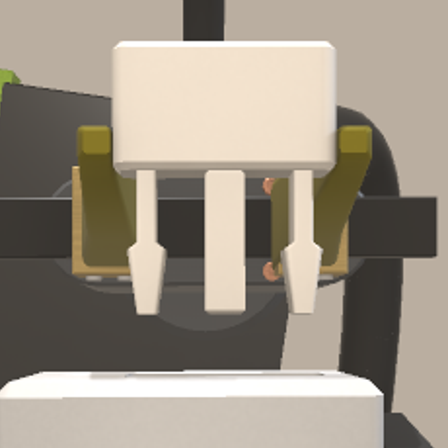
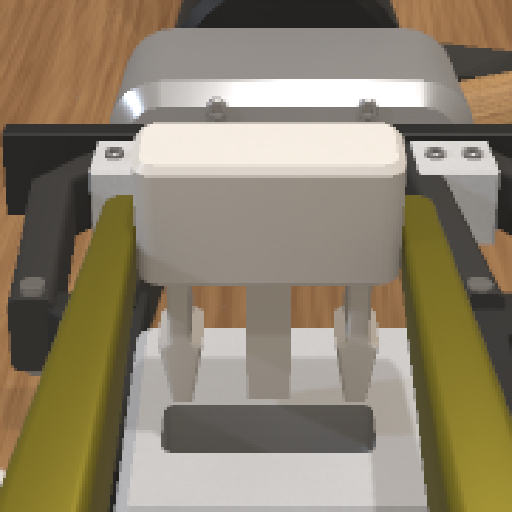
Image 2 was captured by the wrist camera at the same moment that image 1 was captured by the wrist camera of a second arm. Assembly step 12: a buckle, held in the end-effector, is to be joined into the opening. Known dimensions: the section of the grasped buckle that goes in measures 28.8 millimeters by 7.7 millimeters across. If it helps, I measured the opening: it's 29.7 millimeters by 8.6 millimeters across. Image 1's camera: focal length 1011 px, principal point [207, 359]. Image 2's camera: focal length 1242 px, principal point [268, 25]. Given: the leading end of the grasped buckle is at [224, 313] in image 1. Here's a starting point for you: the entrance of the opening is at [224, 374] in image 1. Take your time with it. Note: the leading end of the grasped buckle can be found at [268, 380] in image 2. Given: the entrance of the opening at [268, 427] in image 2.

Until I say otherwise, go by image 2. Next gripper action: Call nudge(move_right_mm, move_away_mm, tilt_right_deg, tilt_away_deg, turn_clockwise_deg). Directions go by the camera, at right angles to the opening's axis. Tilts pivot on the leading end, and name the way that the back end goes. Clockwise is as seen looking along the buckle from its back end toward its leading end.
nudge(0.0, 0.0, 0, 0, 0)
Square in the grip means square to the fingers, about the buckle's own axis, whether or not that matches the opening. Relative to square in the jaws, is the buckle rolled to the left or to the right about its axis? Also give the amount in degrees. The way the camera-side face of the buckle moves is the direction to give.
0 degrees
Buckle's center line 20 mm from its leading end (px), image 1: [223, 179]
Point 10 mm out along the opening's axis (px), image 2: [268, 375]
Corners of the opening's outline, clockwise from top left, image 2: [164, 404], [372, 404], [377, 452], [159, 452]
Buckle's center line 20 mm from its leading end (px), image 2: [268, 266]
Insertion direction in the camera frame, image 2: [0.00, 0.87, 0.50]
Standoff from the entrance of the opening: 9.1 mm
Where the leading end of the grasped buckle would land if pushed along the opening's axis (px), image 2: [268, 427]
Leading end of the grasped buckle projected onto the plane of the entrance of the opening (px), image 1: [224, 374]
